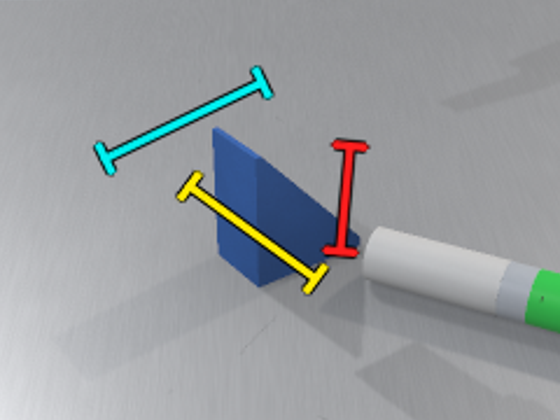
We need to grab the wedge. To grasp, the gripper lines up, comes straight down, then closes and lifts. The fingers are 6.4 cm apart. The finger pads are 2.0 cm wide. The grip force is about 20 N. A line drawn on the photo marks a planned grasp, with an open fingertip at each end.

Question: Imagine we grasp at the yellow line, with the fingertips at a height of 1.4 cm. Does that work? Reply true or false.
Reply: true
